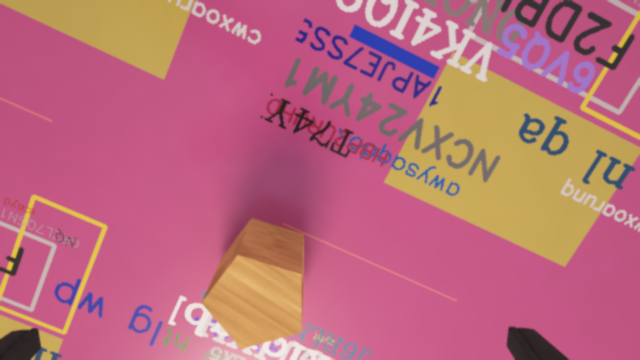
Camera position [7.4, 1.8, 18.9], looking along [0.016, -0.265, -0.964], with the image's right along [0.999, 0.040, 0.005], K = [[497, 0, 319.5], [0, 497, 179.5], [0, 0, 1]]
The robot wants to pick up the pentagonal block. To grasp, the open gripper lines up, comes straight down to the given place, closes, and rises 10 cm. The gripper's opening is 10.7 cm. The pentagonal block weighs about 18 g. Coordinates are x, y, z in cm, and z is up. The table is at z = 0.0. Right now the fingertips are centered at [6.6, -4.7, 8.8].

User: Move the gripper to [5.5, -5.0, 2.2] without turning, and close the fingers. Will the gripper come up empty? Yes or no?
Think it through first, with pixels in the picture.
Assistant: Open fingertips: [108, 238] and [406, 237]
Their height above the table: 2.2 cm
Way in: clear.
The fingers overlap it by 1.4 cm from their tips.
They meet a corner or a slope.
That's too steep for friction to hold.
Answer: Yes
